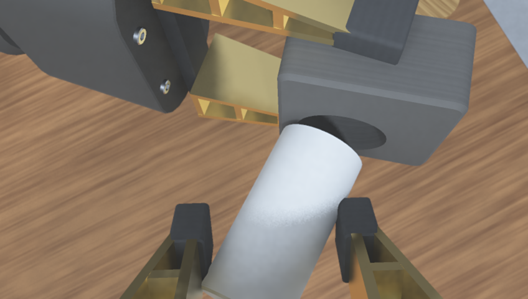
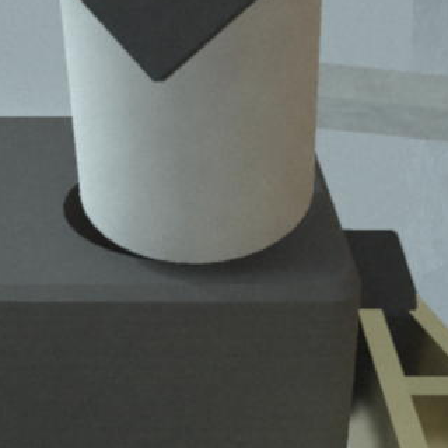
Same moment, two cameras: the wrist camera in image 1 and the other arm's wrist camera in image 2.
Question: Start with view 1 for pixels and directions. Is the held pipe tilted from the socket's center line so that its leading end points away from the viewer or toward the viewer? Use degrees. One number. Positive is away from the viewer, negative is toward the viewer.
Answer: 3.8

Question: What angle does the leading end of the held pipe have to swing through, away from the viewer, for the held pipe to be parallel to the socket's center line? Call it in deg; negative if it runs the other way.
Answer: -3.8

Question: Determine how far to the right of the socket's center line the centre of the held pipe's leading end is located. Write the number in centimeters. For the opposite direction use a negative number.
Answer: -0.49

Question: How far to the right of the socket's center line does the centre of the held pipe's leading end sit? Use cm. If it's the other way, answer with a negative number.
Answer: -0.49

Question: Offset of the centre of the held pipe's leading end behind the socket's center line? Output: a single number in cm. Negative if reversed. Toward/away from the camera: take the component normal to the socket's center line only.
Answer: 0.16

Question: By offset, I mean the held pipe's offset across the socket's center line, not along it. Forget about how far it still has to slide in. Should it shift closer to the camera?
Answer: Yes

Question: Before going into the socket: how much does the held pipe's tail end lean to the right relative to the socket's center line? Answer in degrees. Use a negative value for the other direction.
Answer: -14.7

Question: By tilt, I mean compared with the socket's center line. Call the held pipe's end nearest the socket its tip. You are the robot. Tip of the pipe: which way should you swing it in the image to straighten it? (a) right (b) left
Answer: b
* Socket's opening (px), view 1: [340, 133]
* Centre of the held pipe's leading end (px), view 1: [321, 149]
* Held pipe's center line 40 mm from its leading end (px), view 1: [262, 267]
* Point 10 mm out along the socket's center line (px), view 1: [335, 164]
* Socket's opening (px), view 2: [178, 205]
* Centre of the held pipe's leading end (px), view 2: [196, 181]
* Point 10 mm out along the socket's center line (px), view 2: [180, 128]
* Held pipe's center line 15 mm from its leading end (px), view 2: [192, 73]
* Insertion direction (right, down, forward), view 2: [0.00, 0.92, 0.39]
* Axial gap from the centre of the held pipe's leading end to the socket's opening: 0.55 cm
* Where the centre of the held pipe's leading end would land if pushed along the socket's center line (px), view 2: [194, 224]
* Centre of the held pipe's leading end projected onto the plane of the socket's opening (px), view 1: [324, 132]
